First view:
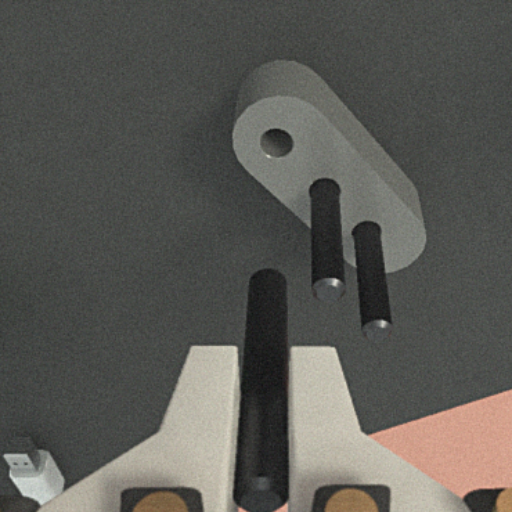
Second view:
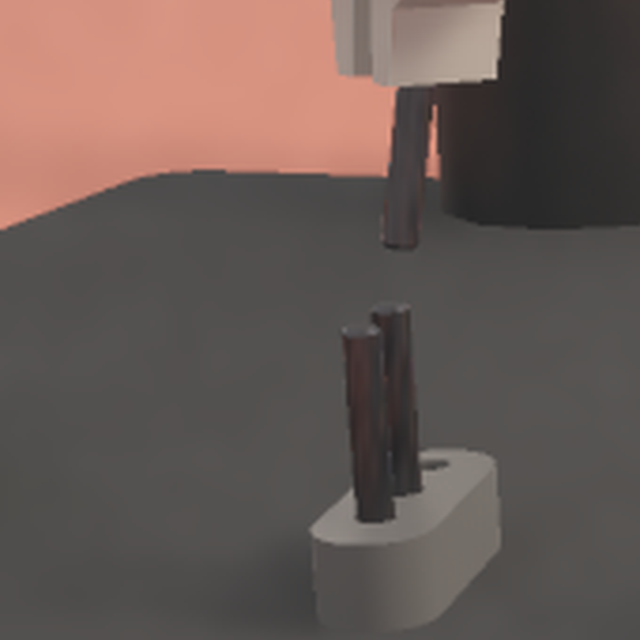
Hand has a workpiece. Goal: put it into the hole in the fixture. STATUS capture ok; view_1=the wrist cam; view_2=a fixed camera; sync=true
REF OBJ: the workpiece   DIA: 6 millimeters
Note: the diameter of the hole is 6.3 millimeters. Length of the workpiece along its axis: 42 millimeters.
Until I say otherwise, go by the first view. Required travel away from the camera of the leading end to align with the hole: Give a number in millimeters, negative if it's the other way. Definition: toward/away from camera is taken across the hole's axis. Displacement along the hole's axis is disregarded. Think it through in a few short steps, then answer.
The first view: leading end at x=268, y=281, hole at x=276, y=144
The second view: leading end at x=399, y=248, hole at x=429, y=464
Let g be the gap along the axis, d the offset away from the first view's camera, and s the offset to the right in the first view
s ≈ -0.3 mm
In the first view it looks 20.8 mm out along the axis: 0.53 g + 0.85 d = 20.8
In the second view it looks 33.5 mm out along the axis: 0.96 g - 0.12 d - 0.24 s = 33.5
Solving: g = 35.1 mm, d = 2.6 mm
Final answer: -2.6
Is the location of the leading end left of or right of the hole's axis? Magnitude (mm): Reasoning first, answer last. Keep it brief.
Leading end at x=268, y=281, hole at x=276, y=144
Gap along the axis ≈ 35.1 mm
Pushed straight in, it lands at x=274, y=155
Its miss has a component of 1.3 px left
Scale that way ≈ 5.21 px/mm
Offset = 1.3 / 5.21 = 0.2 mm
Final answer: left, 0.2 mm
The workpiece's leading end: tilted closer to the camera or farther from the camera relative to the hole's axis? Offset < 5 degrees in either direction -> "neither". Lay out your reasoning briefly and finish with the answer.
If it were straight, the workpiece would be seen about 44° from end-on
It's seen about 33° from end-on
Its rear end leans 44 - 33 = 11° closer to the camera, so its leading end points farther from the camera
Final answer: farther
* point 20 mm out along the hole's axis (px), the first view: x=273, y=209
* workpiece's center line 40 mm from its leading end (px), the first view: x=261, y=488
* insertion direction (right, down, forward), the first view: [-0.04, -0.76, 0.65]
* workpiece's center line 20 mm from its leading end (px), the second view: x=412, y=117
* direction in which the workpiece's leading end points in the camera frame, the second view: [-0.12, 0.94, 0.33]
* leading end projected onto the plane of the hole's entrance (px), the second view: x=415, y=467
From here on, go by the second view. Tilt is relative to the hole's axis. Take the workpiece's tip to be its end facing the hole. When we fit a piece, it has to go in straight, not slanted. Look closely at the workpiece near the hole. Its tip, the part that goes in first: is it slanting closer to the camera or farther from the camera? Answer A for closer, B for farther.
A
